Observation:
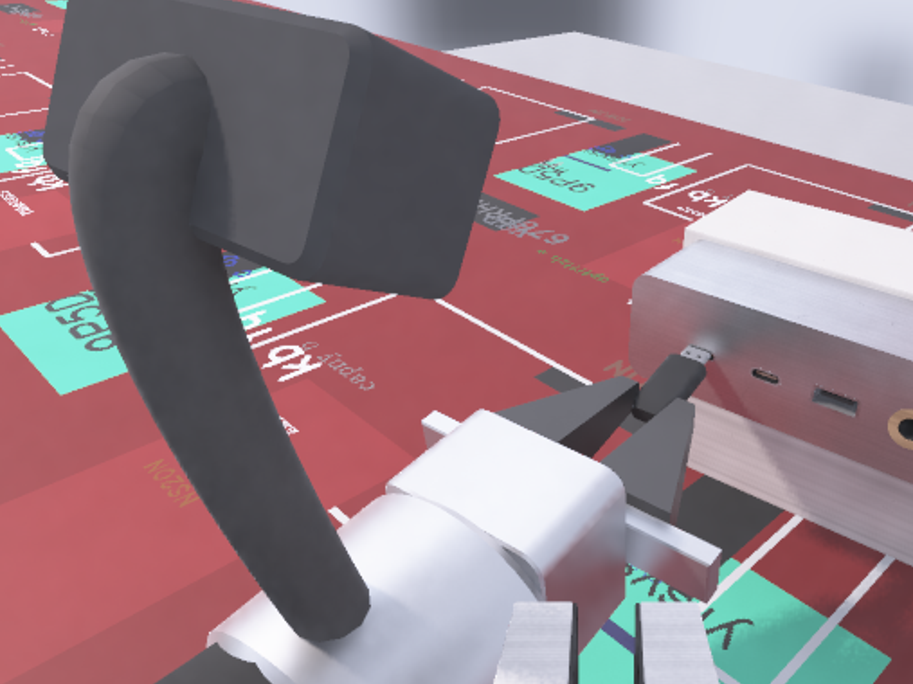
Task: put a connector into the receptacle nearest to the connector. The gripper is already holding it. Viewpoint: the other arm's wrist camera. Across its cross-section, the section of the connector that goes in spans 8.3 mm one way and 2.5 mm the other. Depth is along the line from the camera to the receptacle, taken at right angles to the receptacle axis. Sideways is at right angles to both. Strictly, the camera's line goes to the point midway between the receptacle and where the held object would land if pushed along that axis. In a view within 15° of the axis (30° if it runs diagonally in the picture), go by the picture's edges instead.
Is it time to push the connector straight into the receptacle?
Not yet. Tilt the connector's back end 8° toward the top of the picture and 7° toward the viewer, pivoting on its tip. Shift the connector 0.8 mm toward the bottom of the picture. Then guide it straight in.
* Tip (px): (698, 351)
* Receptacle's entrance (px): (701, 353)
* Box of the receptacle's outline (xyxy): [688, 345, 713, 360]
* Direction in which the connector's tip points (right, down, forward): [0.53, -0.60, 0.60]
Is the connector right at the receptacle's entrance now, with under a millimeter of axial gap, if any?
Yes
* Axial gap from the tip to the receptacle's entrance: 0.4 mm
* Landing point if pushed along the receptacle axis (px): (699, 351)
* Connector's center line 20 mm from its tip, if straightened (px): (664, 380)
